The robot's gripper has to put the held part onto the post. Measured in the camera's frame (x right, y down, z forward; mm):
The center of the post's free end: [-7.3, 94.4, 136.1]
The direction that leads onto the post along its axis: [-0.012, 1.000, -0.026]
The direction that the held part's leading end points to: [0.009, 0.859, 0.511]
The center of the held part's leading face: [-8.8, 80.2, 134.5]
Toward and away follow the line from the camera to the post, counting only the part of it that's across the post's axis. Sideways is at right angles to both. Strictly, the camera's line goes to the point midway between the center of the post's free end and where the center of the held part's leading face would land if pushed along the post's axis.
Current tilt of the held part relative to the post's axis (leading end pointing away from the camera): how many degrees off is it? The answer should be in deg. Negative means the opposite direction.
32

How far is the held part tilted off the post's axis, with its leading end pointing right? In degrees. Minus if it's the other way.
3

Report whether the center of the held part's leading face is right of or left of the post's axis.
Left

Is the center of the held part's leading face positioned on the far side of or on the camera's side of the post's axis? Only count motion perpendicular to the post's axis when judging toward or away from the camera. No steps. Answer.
Camera's side
